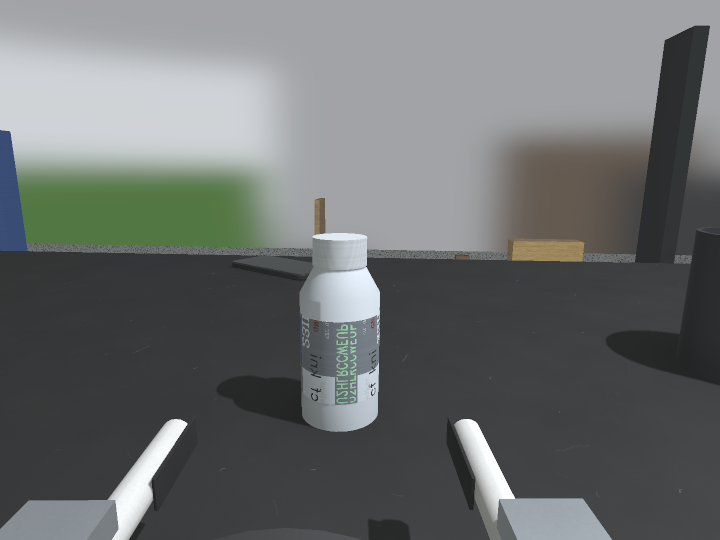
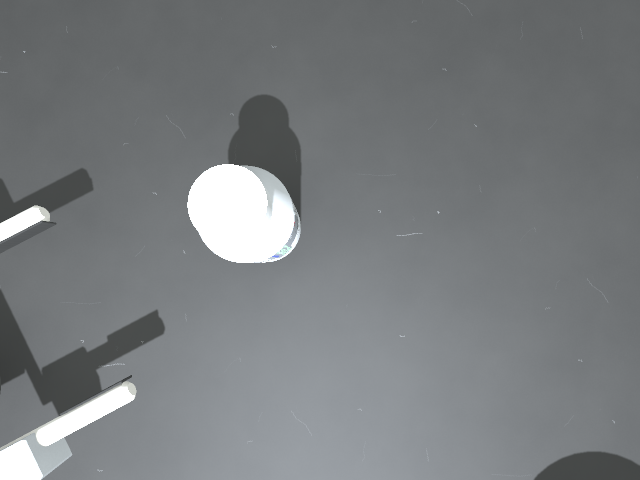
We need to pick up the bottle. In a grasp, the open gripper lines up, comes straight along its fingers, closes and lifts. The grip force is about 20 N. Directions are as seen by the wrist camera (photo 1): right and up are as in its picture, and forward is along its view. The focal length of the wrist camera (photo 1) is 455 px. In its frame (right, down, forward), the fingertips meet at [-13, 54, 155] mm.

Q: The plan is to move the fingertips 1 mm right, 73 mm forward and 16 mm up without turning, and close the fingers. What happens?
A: A finger catches its edge, and pushes it aside.

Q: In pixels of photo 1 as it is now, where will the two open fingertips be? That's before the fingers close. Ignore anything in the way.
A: [251, 346] and [421, 347]

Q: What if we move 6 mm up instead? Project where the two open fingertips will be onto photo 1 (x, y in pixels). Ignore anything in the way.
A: [196, 411] and [446, 411]

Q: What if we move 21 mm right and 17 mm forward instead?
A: [269, 413] and [493, 413]
